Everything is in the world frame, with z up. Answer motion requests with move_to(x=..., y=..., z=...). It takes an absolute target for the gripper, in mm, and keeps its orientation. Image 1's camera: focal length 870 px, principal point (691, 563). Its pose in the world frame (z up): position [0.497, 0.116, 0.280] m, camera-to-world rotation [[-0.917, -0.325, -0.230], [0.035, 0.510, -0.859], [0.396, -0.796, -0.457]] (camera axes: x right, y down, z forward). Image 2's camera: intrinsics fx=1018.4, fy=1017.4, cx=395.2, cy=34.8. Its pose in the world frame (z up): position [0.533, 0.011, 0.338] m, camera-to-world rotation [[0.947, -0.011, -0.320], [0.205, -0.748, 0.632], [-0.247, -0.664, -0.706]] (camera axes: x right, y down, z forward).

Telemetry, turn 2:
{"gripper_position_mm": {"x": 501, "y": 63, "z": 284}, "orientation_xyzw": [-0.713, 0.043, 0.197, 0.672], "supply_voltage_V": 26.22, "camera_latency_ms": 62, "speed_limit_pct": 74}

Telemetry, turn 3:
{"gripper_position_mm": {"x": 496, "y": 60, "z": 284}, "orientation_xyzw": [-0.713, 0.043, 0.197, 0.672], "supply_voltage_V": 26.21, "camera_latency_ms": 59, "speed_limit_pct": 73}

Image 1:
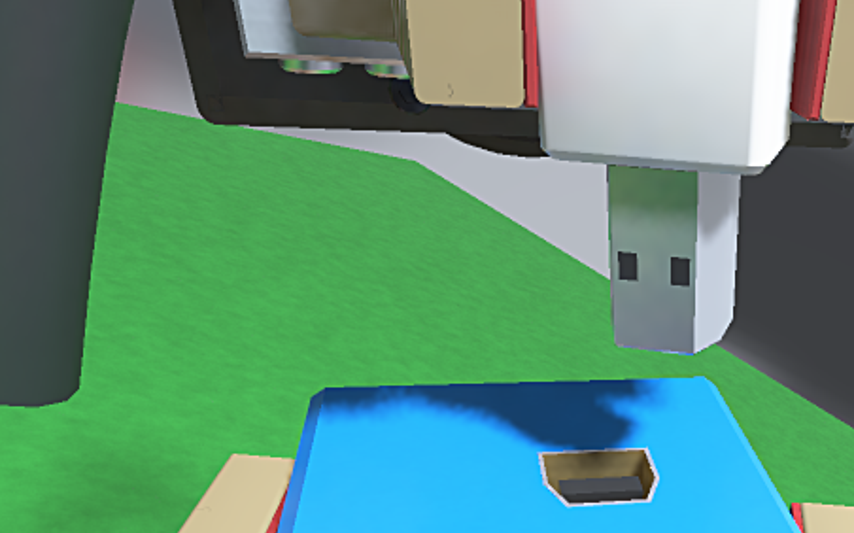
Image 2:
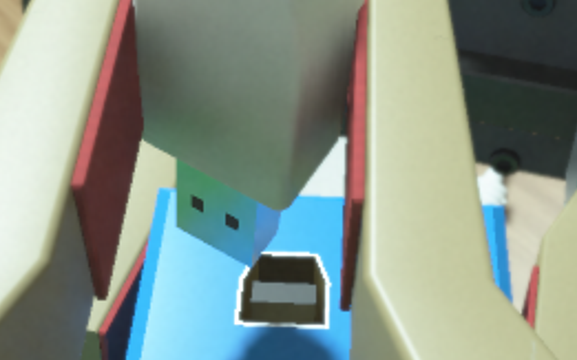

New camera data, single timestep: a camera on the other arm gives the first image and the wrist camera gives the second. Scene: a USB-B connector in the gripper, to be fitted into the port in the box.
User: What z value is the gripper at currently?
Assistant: 284
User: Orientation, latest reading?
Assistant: [-0.713, 0.043, 0.197, 0.672]
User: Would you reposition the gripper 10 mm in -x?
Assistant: move_to(x=486, y=60, z=284)
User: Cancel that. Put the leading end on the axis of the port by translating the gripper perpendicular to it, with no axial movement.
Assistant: move_to(x=500, y=61, z=282)
